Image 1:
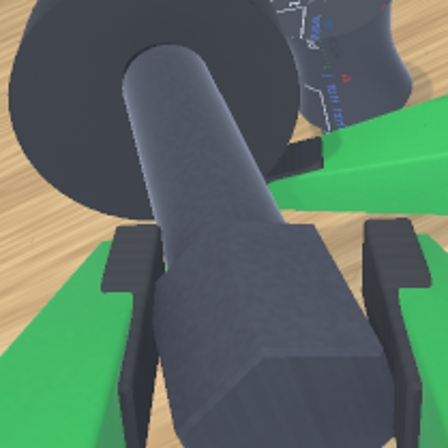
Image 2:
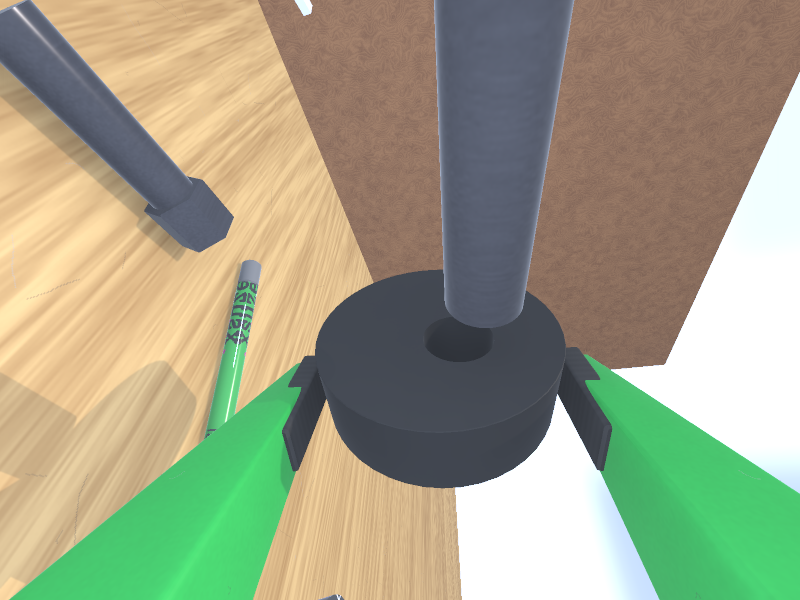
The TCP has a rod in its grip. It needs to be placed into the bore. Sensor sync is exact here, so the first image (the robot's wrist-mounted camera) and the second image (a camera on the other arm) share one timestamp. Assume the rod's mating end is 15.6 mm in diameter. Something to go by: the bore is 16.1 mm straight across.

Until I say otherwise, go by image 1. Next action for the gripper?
Swing the rod's rear end 8° to the left and 2° away from the viewer, pivoting on its leading end. Move the rod 0.5 mm to the left and 5.5 mm away from the viewer. Then guide it straight in.
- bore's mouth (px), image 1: (163,80)
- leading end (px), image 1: (166,85)
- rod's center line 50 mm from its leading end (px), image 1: (235,269)
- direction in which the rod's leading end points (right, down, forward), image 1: [-0.19, -0.46, 0.87]
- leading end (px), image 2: (483,300)
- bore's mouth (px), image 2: (458,337)
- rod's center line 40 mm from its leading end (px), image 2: (497,70)
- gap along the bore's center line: 11.7 mm
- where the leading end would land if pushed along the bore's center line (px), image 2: (481,343)
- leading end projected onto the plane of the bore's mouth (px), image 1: (165,55)
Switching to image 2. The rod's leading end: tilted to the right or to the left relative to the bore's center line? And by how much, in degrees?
0°
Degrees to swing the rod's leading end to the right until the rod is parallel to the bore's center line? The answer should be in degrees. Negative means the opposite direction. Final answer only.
0
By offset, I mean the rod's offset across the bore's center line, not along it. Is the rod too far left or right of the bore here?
right
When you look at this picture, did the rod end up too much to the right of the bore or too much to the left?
right
